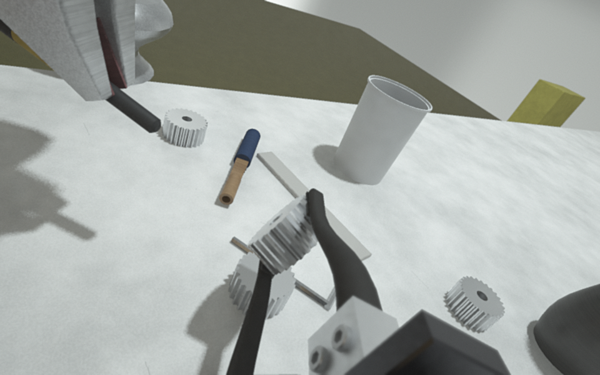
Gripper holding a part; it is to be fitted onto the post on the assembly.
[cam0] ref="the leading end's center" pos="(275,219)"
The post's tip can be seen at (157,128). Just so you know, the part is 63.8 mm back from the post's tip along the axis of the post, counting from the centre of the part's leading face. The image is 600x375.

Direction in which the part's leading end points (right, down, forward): [-0.66, -0.75, -0.09]
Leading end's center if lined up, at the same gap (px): (276,217)

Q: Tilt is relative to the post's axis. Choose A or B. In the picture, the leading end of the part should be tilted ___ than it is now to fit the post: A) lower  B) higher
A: A

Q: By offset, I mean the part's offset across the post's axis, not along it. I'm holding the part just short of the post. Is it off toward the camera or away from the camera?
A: It's off toward the camera.

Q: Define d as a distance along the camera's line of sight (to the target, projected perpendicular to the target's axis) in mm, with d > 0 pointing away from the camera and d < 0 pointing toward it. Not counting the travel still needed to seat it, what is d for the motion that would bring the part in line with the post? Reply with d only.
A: 4.8

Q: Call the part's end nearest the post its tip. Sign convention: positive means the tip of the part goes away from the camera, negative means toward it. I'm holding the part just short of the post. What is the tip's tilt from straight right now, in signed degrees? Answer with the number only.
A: -5

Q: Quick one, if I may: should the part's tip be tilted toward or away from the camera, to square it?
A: Away
